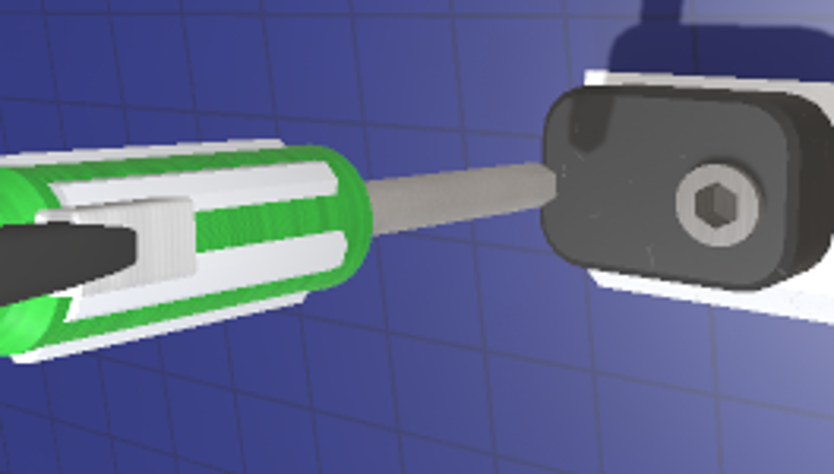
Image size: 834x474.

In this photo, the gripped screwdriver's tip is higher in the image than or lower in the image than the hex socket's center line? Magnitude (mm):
higher, 9.2 mm
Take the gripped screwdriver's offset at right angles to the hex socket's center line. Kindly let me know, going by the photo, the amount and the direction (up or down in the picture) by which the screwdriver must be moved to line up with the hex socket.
Down, 9.2 mm
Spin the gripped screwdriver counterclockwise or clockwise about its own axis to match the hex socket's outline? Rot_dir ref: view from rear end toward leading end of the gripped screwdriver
clockwise
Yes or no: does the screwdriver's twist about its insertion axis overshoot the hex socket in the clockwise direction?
No
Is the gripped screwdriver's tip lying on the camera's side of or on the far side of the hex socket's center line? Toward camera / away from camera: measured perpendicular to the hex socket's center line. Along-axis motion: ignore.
far side
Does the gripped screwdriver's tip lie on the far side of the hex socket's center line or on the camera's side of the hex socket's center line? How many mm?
far side, 25.4 mm
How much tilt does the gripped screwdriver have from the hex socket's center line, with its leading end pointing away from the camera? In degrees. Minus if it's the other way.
-1
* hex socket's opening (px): (716, 205)
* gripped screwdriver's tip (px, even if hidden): (539, 184)
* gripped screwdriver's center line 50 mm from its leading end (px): (382, 206)
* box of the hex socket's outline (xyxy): [694, 182, 738, 228]
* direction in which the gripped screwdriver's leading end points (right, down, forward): [0.65, 0.02, 0.76]
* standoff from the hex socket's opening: 12.2 mm
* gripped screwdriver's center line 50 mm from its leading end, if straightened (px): (388, 207)
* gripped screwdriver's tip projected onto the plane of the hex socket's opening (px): (568, 179)
